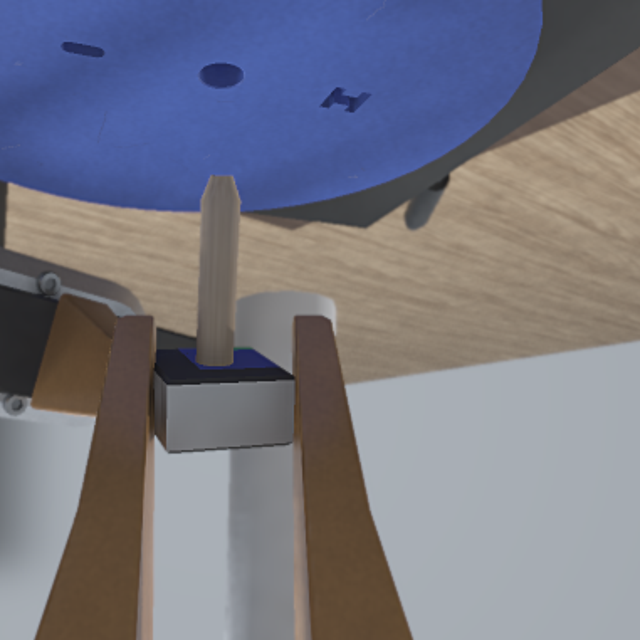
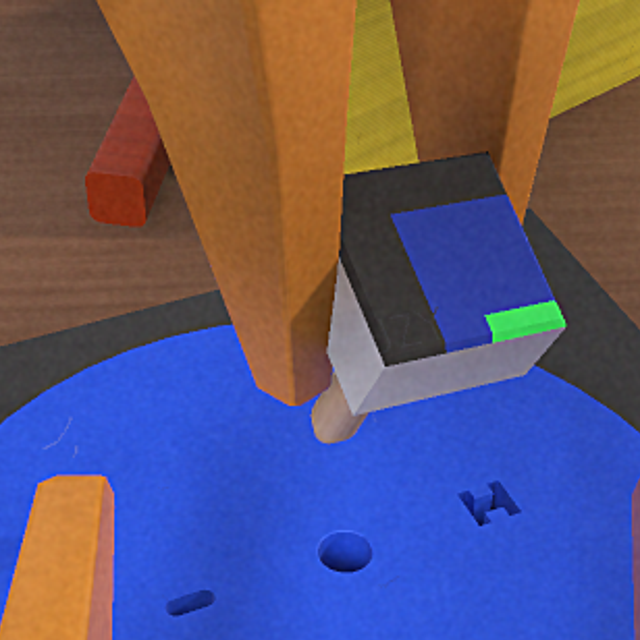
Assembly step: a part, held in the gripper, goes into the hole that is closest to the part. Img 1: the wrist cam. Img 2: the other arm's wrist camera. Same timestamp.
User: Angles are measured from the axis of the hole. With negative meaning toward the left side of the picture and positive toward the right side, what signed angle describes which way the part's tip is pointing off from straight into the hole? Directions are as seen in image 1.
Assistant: +2°
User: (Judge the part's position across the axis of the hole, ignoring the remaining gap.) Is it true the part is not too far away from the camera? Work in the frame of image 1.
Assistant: Yes
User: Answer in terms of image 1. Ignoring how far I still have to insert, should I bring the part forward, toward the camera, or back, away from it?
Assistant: I should bring it back.
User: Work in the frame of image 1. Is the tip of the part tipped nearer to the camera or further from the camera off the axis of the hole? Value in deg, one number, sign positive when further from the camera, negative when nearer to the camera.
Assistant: -24
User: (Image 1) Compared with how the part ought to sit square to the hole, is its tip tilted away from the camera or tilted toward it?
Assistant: Toward it
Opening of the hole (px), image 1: (221, 76)
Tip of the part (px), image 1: (221, 175)
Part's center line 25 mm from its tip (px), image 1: (213, 390)
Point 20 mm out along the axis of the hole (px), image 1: (219, 240)
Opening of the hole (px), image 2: (345, 551)
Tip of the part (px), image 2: (326, 431)
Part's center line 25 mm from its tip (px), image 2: (418, 286)
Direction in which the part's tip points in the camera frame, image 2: [-0.30, 0.31, 0.90]
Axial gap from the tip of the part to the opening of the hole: 13.7 mm
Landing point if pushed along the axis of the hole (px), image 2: (324, 531)
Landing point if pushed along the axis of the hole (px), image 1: (223, 60)
